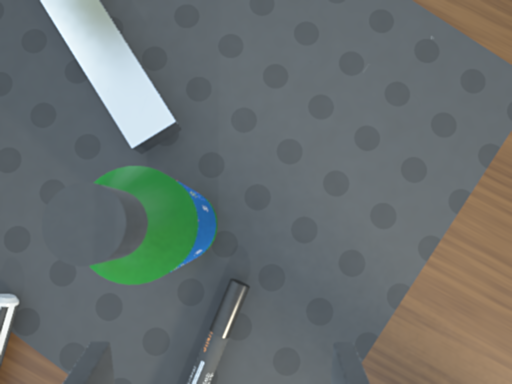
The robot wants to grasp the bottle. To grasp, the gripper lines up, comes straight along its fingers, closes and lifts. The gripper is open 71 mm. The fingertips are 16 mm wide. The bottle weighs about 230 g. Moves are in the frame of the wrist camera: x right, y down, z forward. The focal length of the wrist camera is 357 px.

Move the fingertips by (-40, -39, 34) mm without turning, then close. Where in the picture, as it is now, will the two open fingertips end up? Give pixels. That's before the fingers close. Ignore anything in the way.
(50, 230) and (219, 230)

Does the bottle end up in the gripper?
Yes.

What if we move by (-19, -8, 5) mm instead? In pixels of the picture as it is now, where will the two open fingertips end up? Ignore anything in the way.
(63, 329) and (272, 329)

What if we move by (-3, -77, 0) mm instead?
(106, 123) and (323, 124)
